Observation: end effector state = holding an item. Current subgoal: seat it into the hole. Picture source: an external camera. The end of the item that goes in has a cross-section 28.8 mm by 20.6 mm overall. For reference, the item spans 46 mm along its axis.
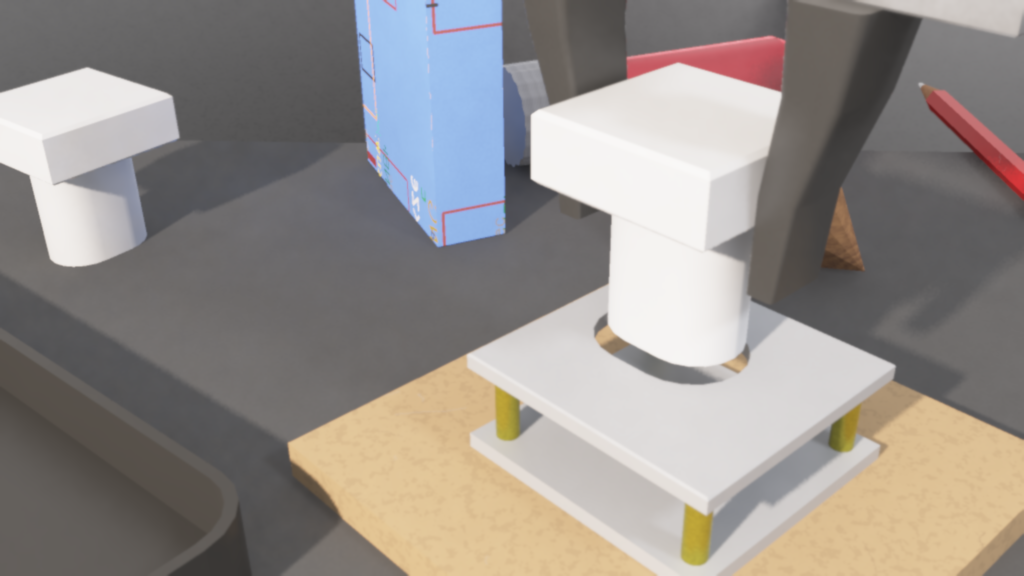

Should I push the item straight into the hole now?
Yes. It's lined up and straight, so push it straight in.

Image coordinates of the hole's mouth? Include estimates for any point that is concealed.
(670, 341)

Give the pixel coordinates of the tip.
(675, 329)

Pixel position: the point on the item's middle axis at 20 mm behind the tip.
(682, 239)

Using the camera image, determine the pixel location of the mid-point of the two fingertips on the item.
(681, 242)

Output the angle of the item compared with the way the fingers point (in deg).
0.1

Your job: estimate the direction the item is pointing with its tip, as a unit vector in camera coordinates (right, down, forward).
[0.01, 0.87, 0.49]

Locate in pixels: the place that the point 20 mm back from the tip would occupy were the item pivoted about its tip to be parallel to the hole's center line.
(682, 239)

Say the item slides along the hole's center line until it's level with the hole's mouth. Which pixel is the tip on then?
(674, 339)

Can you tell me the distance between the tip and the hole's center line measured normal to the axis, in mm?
1
